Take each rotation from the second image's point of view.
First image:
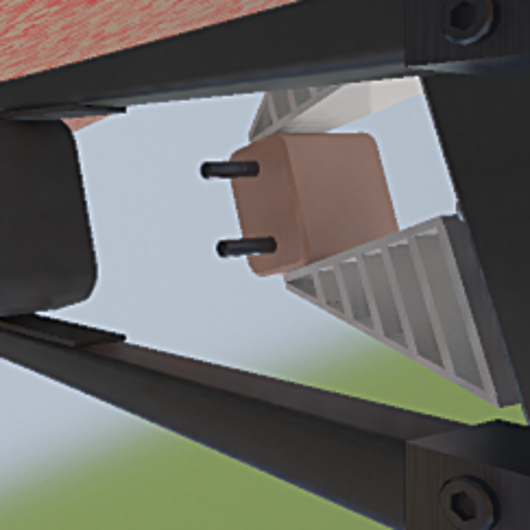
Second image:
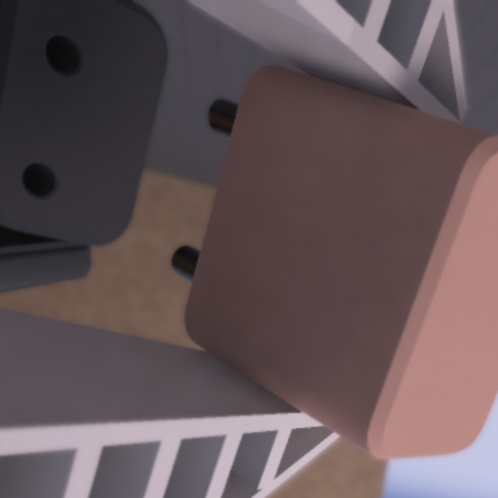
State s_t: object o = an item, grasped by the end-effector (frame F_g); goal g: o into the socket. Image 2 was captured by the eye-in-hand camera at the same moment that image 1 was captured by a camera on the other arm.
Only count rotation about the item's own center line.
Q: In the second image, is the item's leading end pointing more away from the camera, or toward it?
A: away
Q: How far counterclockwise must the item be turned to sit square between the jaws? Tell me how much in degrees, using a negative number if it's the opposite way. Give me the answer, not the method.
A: -2.2
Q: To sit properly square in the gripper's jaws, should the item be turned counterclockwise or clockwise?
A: clockwise
